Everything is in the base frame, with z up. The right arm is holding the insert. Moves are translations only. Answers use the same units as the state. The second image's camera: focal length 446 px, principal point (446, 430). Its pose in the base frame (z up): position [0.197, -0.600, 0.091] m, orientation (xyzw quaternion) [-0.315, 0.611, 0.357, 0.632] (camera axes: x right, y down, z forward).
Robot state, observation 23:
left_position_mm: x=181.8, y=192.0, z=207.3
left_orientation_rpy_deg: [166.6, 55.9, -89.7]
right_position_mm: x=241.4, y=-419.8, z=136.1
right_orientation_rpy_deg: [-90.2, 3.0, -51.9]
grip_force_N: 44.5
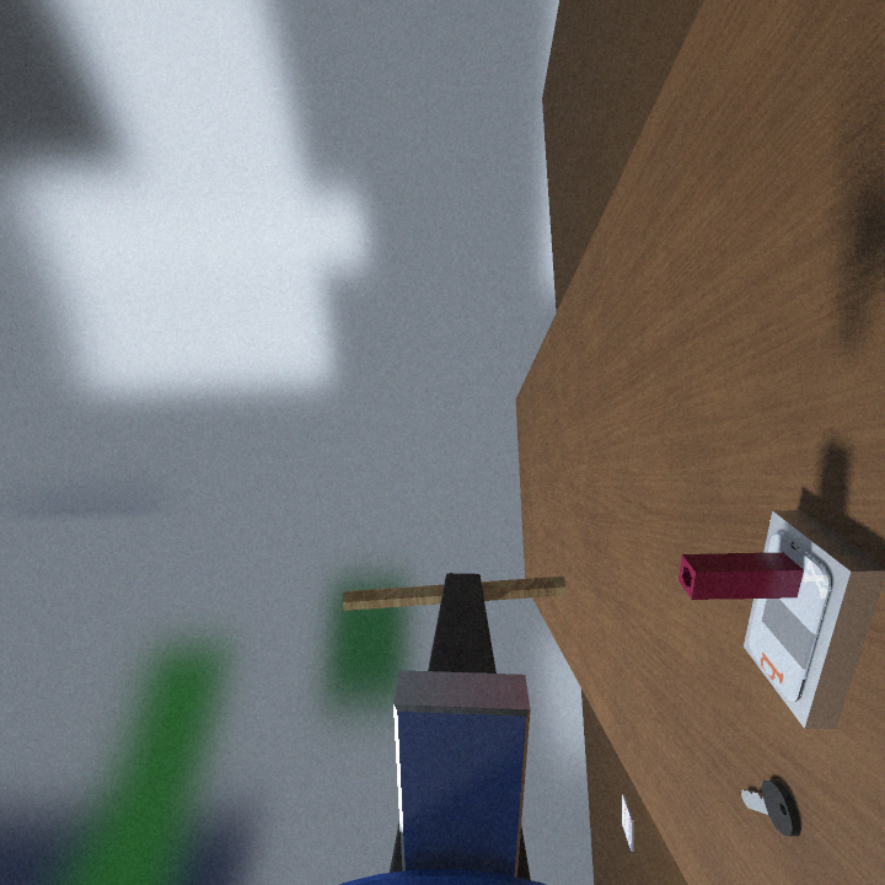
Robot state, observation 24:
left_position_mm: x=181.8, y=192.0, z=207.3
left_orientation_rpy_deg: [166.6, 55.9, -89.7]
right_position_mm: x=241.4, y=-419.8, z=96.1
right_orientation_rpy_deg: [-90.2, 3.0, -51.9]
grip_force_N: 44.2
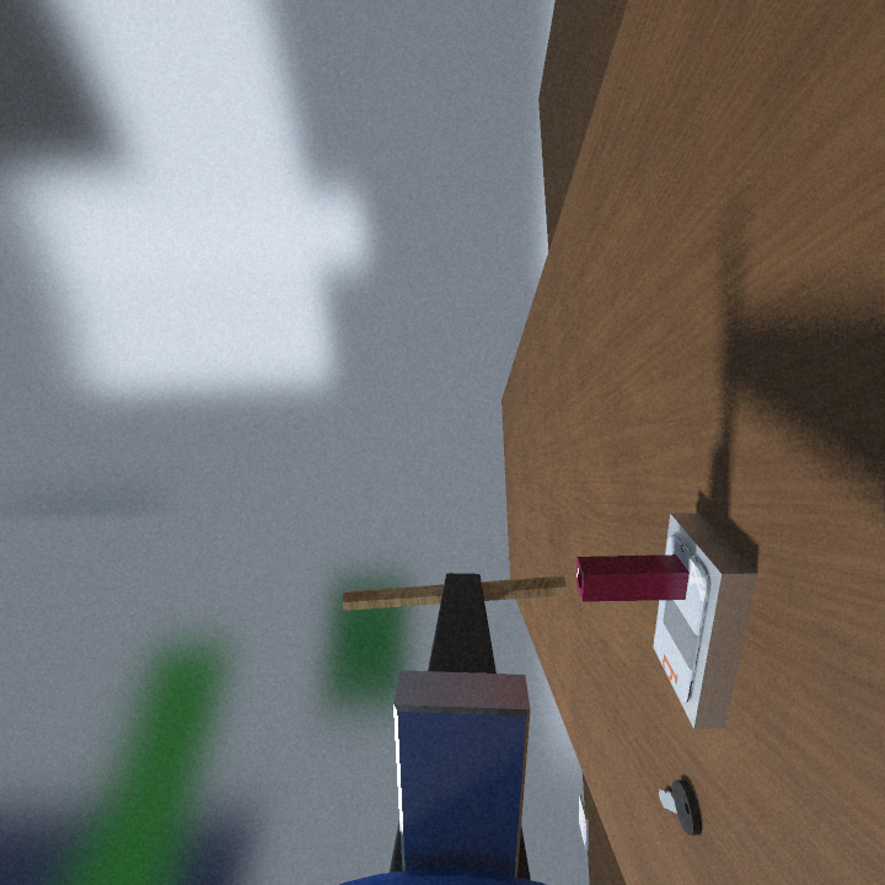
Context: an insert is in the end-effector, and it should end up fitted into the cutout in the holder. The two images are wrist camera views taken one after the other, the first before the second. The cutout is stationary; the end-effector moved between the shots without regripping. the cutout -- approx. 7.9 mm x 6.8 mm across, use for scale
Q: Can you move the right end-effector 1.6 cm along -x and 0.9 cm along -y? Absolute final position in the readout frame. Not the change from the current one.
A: x=225.4, y=-428.8, z=96.1
